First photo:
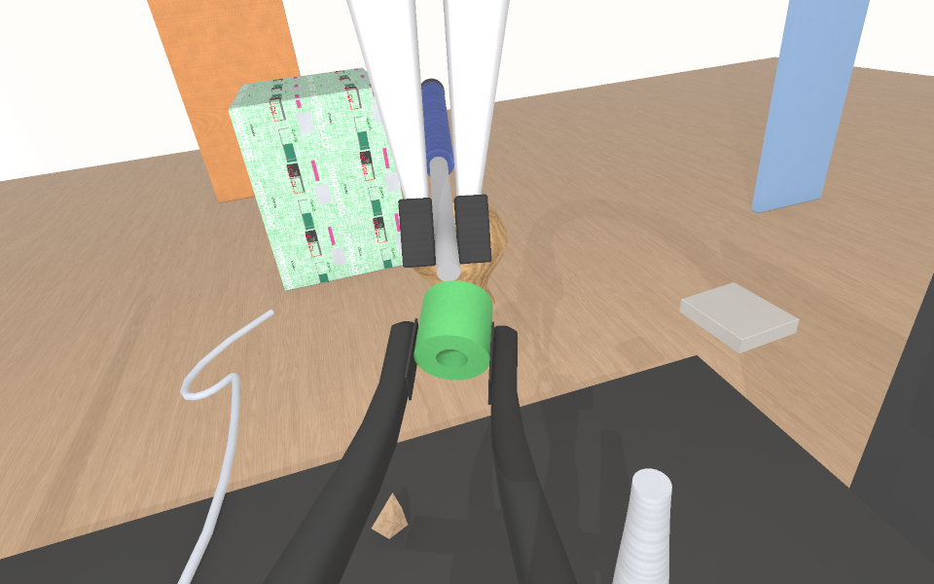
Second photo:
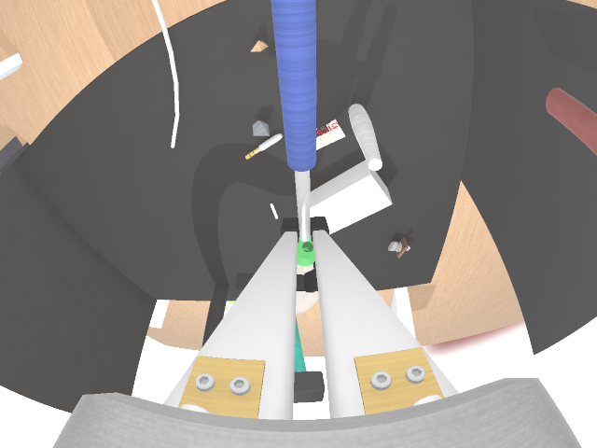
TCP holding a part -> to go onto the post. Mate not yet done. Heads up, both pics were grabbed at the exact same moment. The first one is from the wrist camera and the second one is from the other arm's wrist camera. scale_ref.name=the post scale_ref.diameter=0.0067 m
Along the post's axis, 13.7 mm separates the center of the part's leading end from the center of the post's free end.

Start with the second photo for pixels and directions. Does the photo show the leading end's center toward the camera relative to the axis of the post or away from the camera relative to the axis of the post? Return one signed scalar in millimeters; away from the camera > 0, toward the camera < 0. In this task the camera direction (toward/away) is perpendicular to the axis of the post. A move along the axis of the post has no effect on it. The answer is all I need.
-0.2
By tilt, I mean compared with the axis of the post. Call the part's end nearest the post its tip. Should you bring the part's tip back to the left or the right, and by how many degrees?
The left, 9.3°
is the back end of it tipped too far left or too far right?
left
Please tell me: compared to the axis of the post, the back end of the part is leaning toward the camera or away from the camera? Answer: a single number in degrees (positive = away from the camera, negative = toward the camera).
6.8
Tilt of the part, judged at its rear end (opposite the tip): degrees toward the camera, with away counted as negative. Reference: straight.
-6.8°
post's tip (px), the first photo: (448, 272)
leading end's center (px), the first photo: (458, 303)
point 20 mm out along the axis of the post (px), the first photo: (453, 321)
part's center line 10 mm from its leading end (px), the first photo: (454, 334)
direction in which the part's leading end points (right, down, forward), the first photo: [0.06, -0.73, 0.68]
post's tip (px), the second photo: (305, 237)
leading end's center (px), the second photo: (307, 246)
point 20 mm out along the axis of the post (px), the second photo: (305, 250)
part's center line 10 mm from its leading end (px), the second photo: (305, 251)
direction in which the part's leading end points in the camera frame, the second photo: [0.12, -0.42, -0.90]
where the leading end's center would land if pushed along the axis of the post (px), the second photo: (307, 237)
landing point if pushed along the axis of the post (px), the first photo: (454, 271)
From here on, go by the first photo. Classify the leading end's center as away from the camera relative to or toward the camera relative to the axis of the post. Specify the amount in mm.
0.1 mm toward
